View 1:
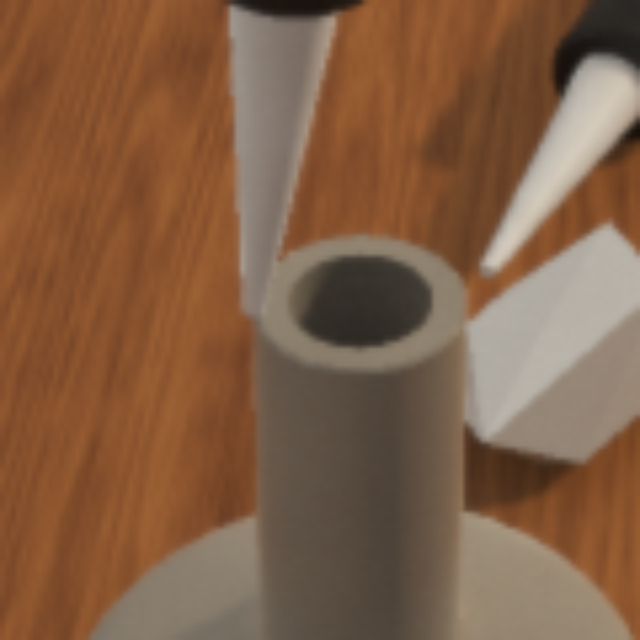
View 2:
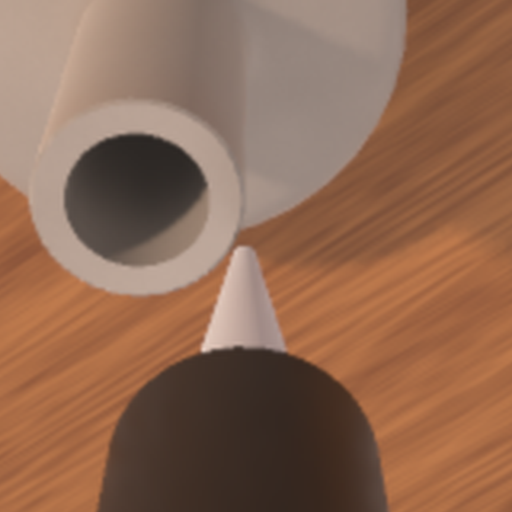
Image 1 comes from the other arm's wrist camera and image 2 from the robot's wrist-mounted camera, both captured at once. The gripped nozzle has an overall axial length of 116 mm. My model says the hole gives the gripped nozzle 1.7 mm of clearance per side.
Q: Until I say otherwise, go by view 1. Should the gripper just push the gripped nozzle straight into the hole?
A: Not yet. Swing the gripped nozzle's back end 5° left and 4° away from the camera, pivoting on its tip. Move the gripped nozzle 10 mm right and 5 mm away from the camera. Then slide it straight in.

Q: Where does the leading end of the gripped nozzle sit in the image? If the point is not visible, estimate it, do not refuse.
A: [254, 309]

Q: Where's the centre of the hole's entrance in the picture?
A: [360, 300]

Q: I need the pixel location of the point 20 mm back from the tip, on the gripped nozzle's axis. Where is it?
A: [269, 156]

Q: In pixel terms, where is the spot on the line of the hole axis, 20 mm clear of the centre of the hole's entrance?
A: [361, 140]

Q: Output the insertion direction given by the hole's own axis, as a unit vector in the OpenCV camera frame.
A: [-0.07, 0.84, 0.54]

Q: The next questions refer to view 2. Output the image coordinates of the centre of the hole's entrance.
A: [137, 200]

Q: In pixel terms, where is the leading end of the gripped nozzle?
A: [244, 256]

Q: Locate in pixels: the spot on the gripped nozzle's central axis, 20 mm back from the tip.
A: [244, 335]

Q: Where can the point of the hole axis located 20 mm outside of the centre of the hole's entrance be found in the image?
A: [121, 296]

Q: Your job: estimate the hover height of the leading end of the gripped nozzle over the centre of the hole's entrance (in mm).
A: 3

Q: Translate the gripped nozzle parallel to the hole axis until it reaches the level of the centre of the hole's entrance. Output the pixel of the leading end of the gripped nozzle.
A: [244, 241]

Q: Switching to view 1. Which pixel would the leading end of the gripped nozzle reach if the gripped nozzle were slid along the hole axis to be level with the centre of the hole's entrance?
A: [254, 335]

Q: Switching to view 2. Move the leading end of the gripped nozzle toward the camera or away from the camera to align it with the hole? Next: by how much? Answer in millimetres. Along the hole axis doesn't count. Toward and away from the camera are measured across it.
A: 4 mm toward

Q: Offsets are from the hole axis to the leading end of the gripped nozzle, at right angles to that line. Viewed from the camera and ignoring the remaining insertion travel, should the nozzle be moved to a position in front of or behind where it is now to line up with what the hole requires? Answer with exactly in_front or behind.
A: in_front
